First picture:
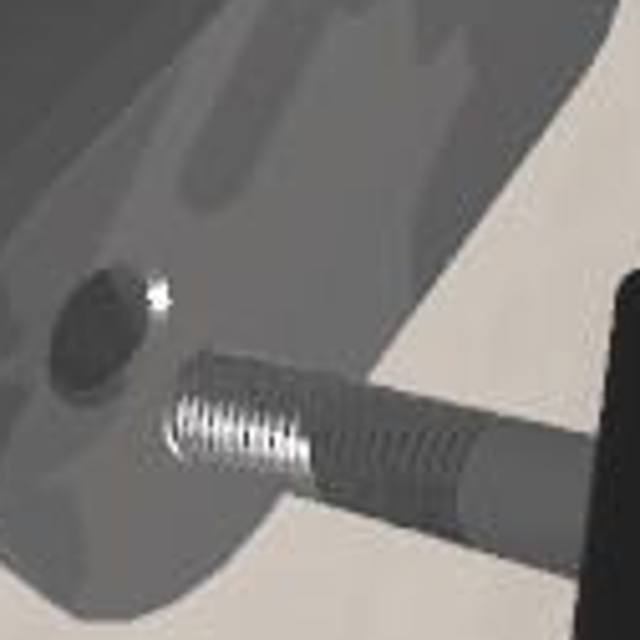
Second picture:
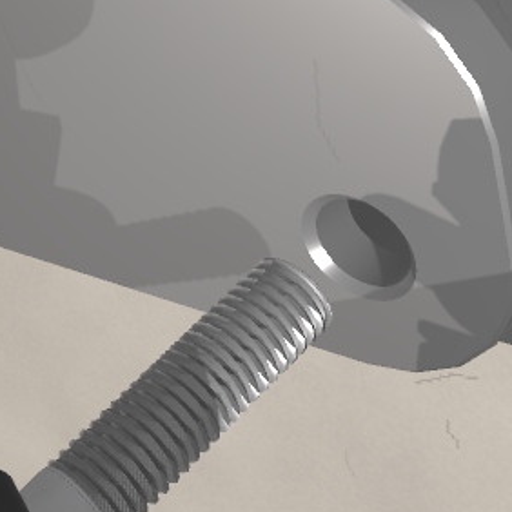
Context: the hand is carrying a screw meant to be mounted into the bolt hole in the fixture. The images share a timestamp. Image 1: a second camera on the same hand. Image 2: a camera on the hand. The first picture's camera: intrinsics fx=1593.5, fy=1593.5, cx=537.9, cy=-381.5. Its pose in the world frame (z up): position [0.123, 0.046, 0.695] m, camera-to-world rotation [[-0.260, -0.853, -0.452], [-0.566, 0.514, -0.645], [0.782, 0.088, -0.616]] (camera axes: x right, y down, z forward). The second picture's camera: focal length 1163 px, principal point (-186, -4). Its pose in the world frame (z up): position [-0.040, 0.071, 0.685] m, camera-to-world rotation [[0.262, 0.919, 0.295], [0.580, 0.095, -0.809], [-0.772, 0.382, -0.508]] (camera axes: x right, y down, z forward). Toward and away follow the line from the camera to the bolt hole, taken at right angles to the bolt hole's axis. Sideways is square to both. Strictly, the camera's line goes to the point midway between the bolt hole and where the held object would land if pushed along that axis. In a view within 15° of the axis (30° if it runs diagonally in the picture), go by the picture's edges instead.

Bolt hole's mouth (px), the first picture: (109, 331)
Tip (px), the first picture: (203, 403)
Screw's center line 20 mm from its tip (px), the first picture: (401, 457)
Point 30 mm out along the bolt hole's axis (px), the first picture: (390, 497)
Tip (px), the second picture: (295, 291)
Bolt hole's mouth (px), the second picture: (356, 247)
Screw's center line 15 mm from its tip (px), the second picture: (186, 399)
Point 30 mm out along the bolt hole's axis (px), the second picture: (161, 426)
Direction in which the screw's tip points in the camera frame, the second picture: [0.77, -0.53, 0.35]
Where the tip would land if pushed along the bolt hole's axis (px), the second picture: (358, 233)
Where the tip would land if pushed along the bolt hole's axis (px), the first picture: (113, 350)
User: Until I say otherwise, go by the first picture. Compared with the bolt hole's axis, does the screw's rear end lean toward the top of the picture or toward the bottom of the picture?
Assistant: Up
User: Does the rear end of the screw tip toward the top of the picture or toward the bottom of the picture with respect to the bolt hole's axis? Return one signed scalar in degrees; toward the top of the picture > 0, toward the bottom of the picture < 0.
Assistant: 9
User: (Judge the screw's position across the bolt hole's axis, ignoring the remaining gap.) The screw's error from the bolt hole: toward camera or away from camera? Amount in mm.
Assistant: Away from camera, 1 mm.
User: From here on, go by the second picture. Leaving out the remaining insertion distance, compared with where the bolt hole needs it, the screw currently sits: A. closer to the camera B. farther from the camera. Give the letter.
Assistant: A
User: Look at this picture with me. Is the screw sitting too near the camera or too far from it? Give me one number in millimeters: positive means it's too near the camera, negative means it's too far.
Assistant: +2 mm
